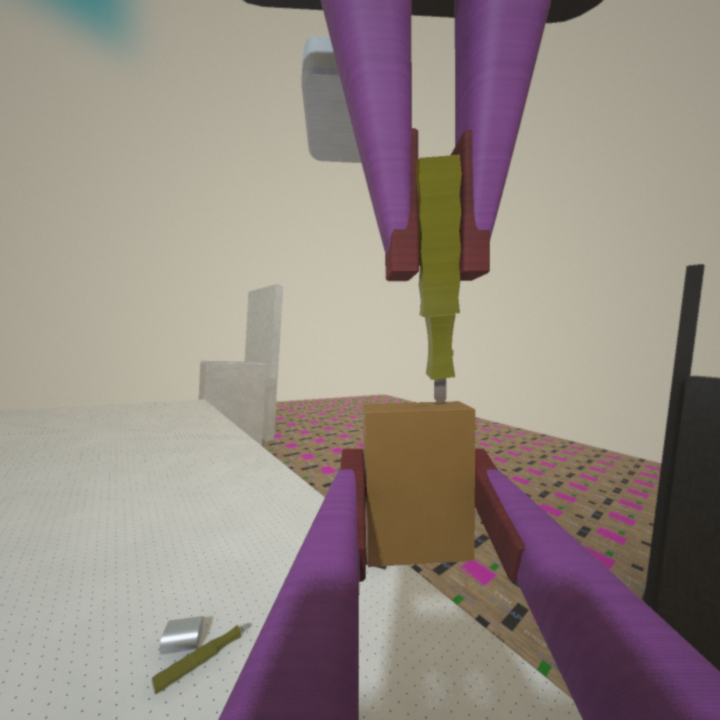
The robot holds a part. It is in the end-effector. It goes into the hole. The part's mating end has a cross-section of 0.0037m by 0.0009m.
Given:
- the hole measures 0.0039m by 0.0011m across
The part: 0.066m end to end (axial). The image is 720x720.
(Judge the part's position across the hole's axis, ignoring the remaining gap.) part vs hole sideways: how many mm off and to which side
6 mm, right
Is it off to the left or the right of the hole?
right
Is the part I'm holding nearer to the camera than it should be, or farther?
It's farther than it should be.
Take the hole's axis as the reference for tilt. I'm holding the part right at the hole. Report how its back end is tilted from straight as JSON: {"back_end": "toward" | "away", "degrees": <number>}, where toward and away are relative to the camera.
{"back_end": "toward", "degrees": 14}
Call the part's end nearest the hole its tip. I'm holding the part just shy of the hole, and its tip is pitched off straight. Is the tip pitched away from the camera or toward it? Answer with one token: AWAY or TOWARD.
AWAY
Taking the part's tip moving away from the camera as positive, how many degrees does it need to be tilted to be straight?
-14°
